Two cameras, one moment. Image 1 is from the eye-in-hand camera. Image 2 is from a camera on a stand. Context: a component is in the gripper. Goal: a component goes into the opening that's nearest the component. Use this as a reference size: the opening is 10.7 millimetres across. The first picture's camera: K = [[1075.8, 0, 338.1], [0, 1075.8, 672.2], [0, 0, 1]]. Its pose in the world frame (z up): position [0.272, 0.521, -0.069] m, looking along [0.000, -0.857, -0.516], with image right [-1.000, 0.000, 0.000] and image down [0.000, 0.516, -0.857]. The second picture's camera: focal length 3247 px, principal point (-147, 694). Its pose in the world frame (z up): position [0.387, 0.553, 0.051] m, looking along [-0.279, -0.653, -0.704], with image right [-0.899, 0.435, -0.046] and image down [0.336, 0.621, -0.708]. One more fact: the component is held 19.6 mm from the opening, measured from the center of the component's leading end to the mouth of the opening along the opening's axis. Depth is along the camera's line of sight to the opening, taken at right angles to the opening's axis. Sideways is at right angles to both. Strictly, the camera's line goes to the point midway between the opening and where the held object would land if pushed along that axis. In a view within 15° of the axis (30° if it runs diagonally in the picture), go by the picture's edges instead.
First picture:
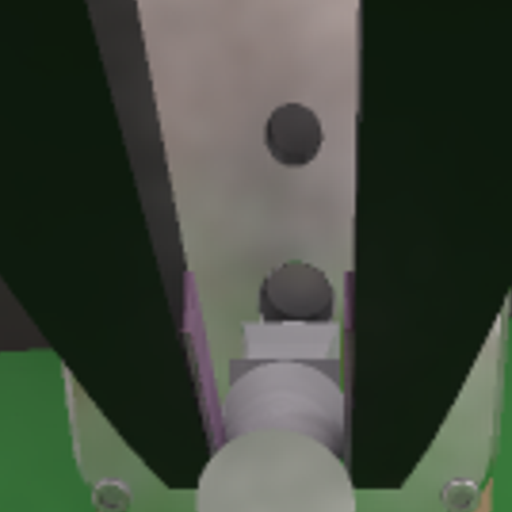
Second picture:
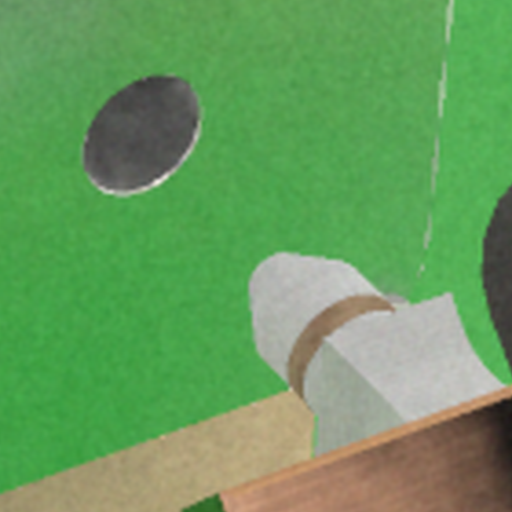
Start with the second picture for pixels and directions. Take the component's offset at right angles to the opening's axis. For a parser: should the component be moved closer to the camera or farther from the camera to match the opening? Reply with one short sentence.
It should be moved closer to the camera.
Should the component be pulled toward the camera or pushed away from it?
pulled
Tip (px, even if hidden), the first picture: (296, 349)
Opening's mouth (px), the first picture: (296, 303)
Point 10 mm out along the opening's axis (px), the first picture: (294, 320)
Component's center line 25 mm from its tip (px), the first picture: (288, 411)
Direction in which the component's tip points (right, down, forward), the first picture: [0.00, -0.52, 0.86]
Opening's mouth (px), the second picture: (142, 135)
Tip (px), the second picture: (273, 277)
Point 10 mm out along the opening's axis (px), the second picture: (205, 200)
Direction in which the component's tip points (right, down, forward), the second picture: [-0.43, -0.62, 0.65]
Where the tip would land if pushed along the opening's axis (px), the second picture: (148, 147)
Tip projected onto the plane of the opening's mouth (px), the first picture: (300, 313)
